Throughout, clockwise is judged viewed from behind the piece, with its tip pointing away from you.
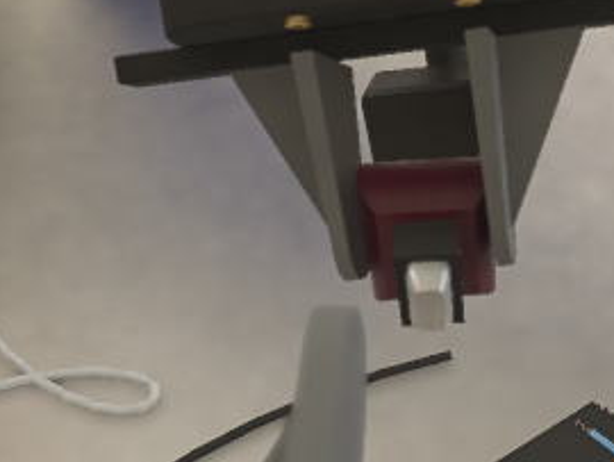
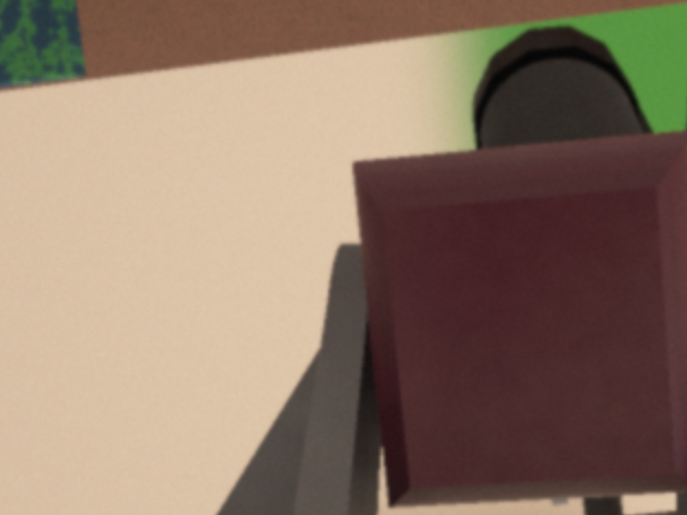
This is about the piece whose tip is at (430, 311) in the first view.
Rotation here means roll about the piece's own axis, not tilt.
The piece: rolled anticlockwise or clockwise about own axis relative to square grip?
Anticlockwise
